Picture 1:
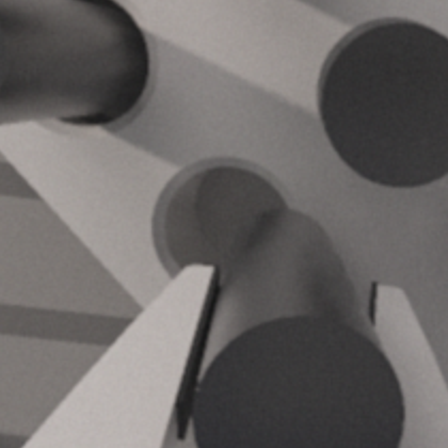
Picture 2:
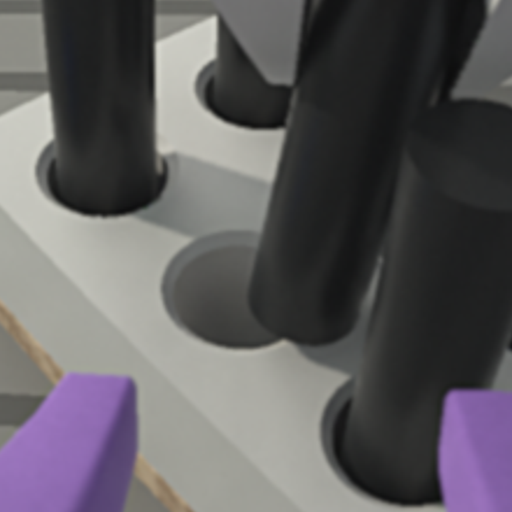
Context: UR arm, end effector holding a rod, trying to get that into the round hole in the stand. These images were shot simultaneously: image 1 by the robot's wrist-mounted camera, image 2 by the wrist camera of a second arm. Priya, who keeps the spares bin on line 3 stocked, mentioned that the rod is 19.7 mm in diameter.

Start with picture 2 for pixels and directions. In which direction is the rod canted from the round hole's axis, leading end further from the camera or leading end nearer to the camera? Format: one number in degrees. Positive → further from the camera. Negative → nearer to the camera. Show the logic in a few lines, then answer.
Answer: Leading end at [304, 301]
50 mm back along its center line: [373, 62]
If it were straight, that would be at [334, 65]
The difference has a component of 9.1 px further from the camera
At about 4.28 px/mm, that's 9.1 / 4.28 = 2.1 mm
Its back end leans asin(2.1 / 50) = 2° that way, so its leading end points nearer to the camera
Answer: -2

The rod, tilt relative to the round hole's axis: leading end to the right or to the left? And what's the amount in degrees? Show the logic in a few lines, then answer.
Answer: Leading end at [304, 301]
50 mm back along its center line: [373, 62]
If it were straight, that would be at [334, 65]
The difference has a component of 39.4 px to the right
At about 7.22 px/mm, that's 39.4 / 7.22 = 5.5 mm
Its back end leans asin(5.5 / 50) = 6° that way, so its leading end points to the left
Answer: Left, 6 degrees

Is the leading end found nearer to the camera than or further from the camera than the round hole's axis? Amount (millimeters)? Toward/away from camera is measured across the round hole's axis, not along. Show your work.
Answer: Picture 2: leading end at [304, 301], round hole at [241, 288]
Picture 1: leading end at [282, 260], round hole at [227, 232]
Let g be the gap along the axis, d the offset away from picture 2's camera, and s the offset to the right in picture 2
s ≈ 10.9 mm
In picture 2 it looks -1.6 mm out along the axis: 0.65 g + 0.75 d - 0.03 s = -1.6
In picture 1 it looks -3.1 mm out along the axis: 0.22 g - 0.78 d - 0.59 s = -3.1
Solving: g = 2.2 mm, d = -3.6 mm
Answer: Nearer, 3.6 mm
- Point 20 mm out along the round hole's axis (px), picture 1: [209, 251]
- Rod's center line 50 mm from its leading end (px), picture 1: [289, 318]
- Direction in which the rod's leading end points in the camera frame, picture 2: [-0.20, 0.71, 0.68]
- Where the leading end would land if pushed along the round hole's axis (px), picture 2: [303, 310]
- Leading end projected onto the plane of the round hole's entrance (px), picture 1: [283, 258]

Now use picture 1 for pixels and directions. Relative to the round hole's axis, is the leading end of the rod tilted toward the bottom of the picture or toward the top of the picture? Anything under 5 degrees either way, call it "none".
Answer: none
